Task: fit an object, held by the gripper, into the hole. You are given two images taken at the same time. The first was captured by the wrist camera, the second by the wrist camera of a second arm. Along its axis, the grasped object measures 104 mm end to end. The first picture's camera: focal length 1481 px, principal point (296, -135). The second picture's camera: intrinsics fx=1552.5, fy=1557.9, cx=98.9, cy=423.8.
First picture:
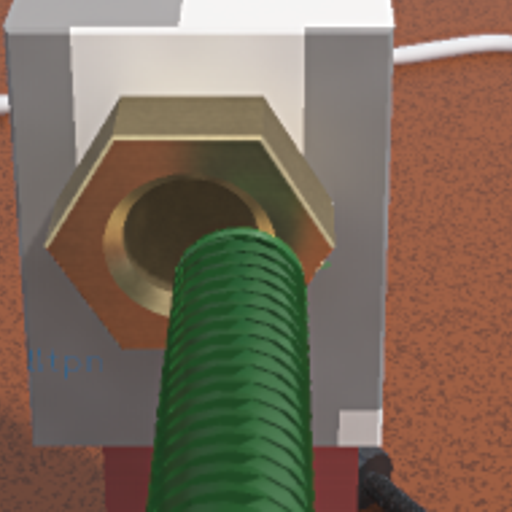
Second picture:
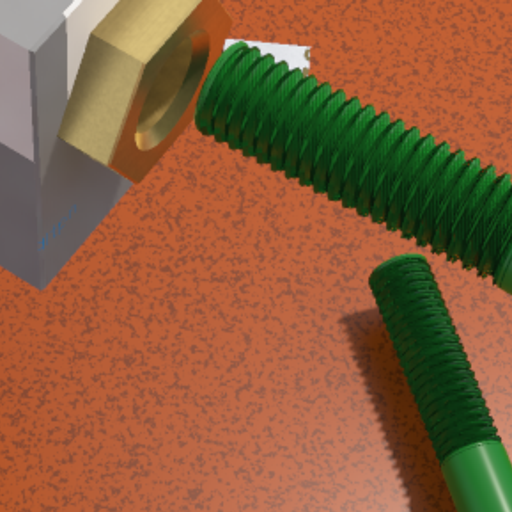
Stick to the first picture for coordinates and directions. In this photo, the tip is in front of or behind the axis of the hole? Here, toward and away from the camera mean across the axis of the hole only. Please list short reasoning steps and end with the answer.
The first picture: tip at (239, 282), hole at (189, 247)
The second picture: tip at (219, 85), hole at (173, 91)
Let g be the gap along the axis, d the offset away from the first picture's camera, and s the offset to the right in the first picture
s ≈ 6.2 mm
In the first picture it looks 3.4 mm out along the axis: 0.57 g + 0.82 d - 0.02 s = 3.4
In the second picture it looks 5.9 mm out along the axis: 0.95 g + 0.24 d + 0.2 s = 5.9
Solving: g = 4.6 mm, d = 1.1 mm
Final answer: behind
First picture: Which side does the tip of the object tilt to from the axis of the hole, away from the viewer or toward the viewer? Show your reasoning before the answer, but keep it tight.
If it were straight, the object would be seen about 36° from end-on
It's seen about 33° from end-on
Its back end leans 36 - 33 = 3° toward the viewer, so its tip points away from the viewer
Final answer: away
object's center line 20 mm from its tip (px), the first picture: (235, 391)
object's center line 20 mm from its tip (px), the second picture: (329, 141)
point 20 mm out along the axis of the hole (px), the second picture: (282, 152)
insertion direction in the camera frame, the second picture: [-0.82, -0.52, 0.25]
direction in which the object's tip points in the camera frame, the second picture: [-0.82, -0.49, 0.29]
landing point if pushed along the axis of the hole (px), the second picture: (194, 72)
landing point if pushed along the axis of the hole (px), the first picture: (241, 259)
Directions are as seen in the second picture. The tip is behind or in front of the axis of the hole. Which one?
behind
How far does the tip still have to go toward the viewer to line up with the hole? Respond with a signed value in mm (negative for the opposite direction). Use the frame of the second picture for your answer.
4.8
